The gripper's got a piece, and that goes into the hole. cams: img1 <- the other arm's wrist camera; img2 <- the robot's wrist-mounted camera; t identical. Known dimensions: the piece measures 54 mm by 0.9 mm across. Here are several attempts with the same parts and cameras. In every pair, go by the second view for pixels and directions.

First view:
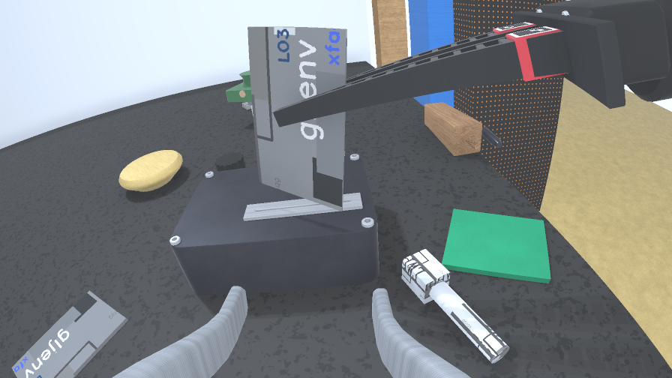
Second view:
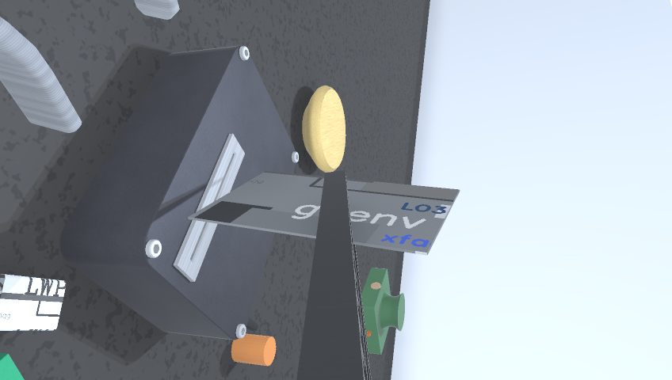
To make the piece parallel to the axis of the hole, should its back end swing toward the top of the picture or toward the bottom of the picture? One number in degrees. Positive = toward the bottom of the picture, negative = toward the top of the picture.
-6
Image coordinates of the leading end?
(231, 192)

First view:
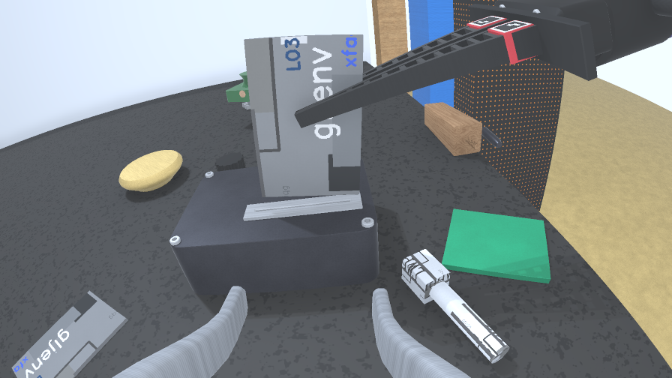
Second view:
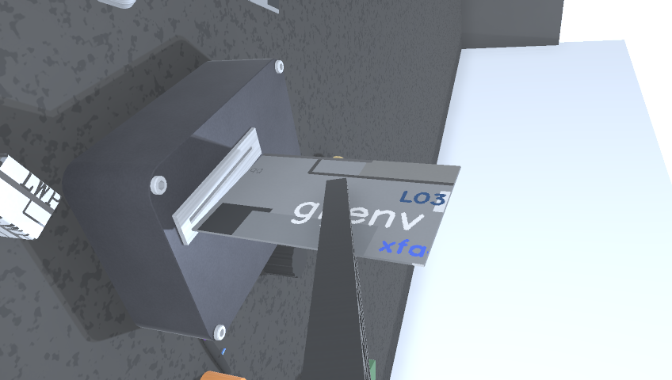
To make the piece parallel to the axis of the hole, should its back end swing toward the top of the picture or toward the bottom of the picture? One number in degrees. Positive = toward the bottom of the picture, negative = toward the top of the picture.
-2
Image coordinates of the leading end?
(231, 188)

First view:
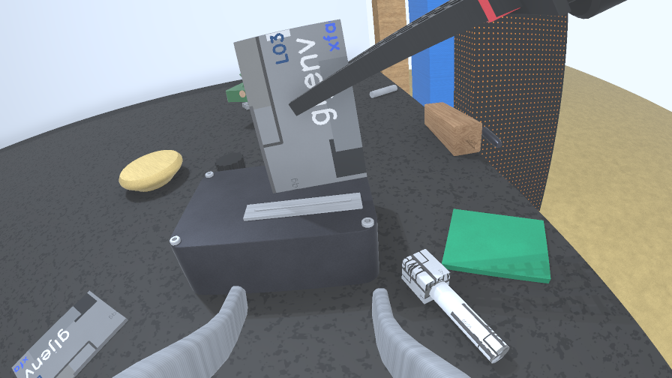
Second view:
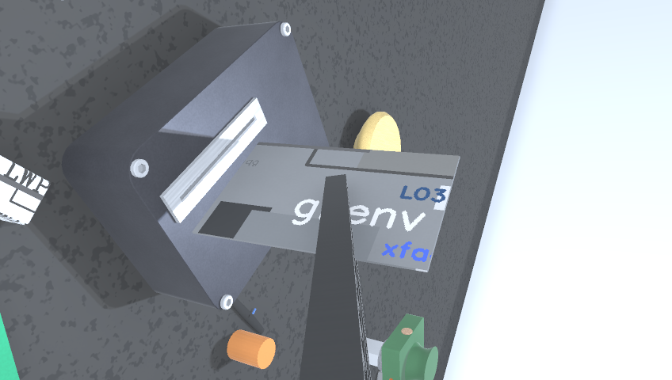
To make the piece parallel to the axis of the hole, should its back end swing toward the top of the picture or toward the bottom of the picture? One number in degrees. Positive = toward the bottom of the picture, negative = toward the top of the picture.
-1
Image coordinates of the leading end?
(228, 183)

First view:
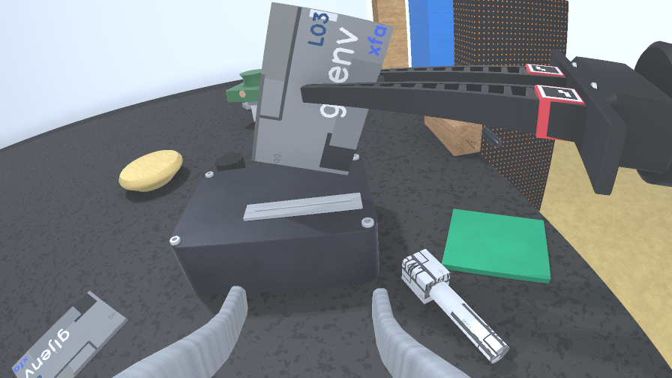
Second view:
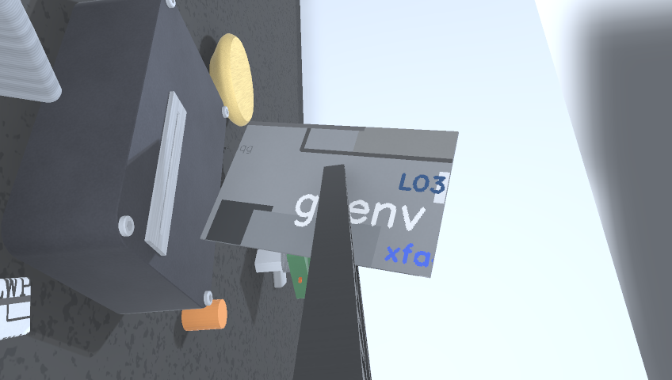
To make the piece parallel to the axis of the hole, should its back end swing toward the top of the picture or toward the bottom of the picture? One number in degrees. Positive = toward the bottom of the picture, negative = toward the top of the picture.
-9
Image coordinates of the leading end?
(226, 176)

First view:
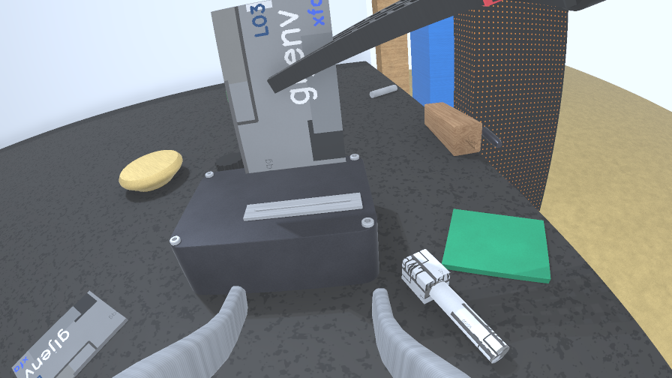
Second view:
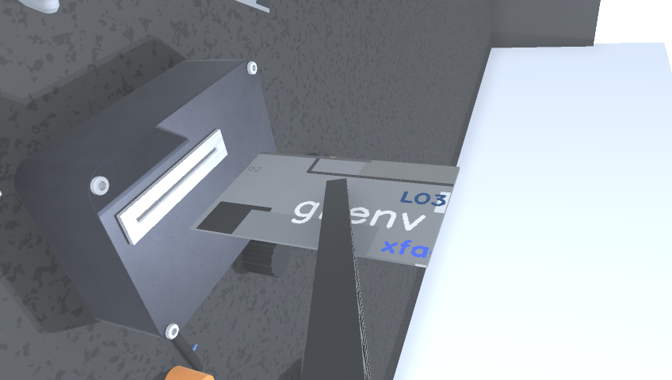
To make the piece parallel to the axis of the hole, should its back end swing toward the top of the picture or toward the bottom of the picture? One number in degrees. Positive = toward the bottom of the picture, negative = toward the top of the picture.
0
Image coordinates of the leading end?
(229, 186)

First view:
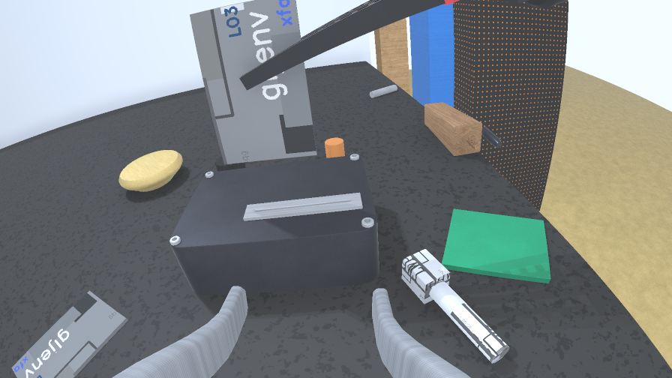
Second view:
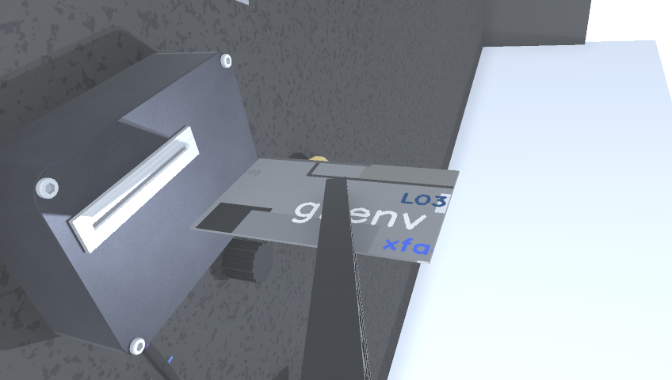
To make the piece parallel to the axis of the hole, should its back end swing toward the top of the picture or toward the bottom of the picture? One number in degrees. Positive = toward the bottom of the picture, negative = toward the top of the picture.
0
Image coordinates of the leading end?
(229, 188)
